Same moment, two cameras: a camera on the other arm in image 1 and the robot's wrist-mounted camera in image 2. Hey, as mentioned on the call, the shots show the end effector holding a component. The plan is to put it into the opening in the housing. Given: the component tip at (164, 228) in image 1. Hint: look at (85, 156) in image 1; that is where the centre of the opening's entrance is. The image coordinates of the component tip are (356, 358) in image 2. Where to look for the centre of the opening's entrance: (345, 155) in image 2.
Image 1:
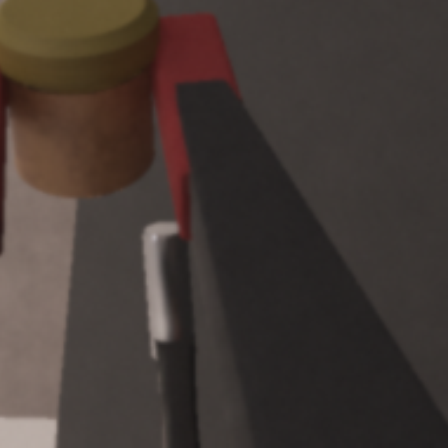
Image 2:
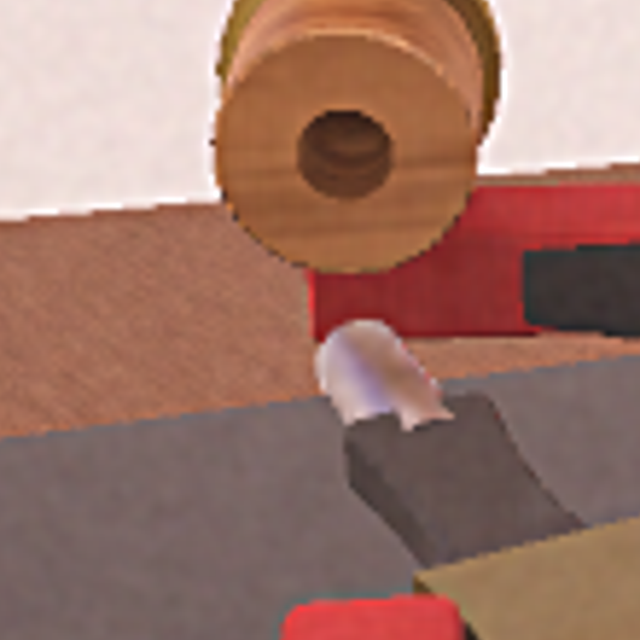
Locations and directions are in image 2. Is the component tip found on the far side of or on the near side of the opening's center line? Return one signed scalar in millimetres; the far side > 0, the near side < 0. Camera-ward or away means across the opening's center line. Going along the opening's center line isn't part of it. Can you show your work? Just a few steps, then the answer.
Image 2: tip at (356, 358), opening at (345, 155)
Image 1: tip at (164, 228), opening at (85, 156)
Let g be the gap along the axis, d the offset away from image 2's camera, and s the offset to the right in image 2
s ≈ 3.2 mm
In image 2 it looks 14.2 mm out along the axis: 0.36 g + 0.93 d - 0.02 s = 14.2
In image 1 it looks 11.0 mm out along the axis: 0.83 g - 0.13 d + 0.55 s = 11.0
Solving: g = 12.8 mm, d = 10.4 mm
So: 10.4

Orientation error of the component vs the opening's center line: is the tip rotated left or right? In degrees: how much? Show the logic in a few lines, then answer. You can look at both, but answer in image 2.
Tip at (356, 358)
30 mm back along its center line: (496, 543)
If it were straight, that would be at (325, 568)
The difference has a component of 165.2 px right
At about 16.33 px/mm, that's 165.2 / 16.33 = 10.1 mm
Its rear end leans asin(10.1 / 30) = 20° that way, so its tip points left
So: Left, 20°

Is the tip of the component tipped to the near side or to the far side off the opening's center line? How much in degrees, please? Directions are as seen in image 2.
Far side, 5°
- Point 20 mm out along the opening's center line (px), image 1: (93, 272)
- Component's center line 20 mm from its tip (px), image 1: (175, 366)
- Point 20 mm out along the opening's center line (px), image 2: (325, 260)
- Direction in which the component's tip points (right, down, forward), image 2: [-0.42, -0.32, 0.85]
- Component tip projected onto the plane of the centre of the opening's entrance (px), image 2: (366, 286)
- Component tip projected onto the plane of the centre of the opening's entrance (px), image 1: (161, 153)
